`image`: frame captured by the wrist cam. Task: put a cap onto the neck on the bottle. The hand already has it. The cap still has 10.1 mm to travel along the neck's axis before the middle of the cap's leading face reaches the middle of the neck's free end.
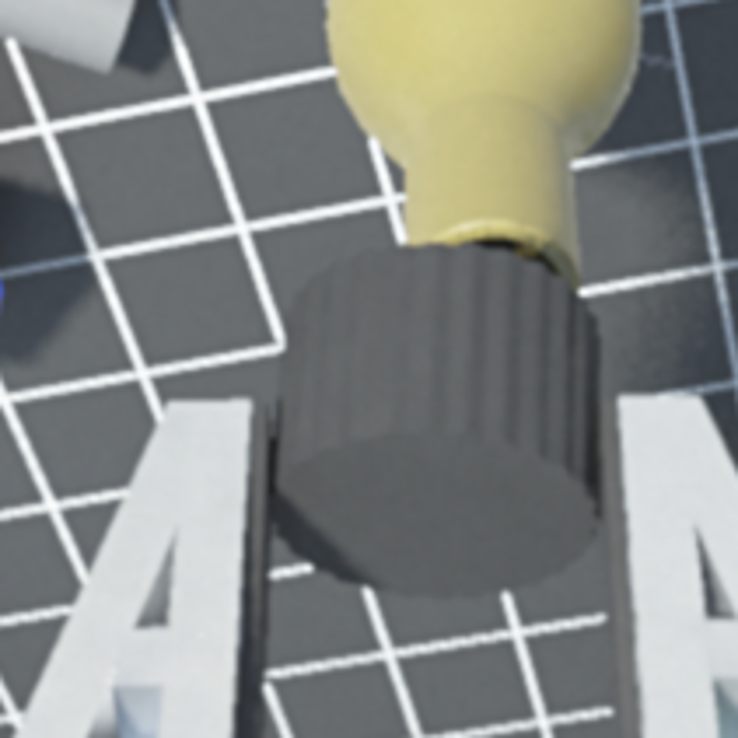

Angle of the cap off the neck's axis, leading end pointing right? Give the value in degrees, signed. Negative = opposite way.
3
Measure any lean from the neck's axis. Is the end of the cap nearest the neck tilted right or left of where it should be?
right
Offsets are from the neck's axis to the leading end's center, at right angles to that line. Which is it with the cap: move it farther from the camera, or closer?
Move it farther from the camera, 5 mm.
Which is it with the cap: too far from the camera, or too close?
Too close to the camera, 5 mm.
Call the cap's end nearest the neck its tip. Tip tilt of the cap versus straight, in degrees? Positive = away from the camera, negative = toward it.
-19°
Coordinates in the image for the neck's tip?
[492, 297]
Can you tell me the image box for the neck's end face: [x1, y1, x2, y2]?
[403, 222, 581, 367]
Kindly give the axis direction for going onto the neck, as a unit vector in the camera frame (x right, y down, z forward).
[-0.03, -0.68, 0.74]
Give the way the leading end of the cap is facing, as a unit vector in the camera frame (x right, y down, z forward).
[0.02, -0.88, 0.48]
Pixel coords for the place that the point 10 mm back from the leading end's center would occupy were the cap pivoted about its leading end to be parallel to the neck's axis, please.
[442, 450]
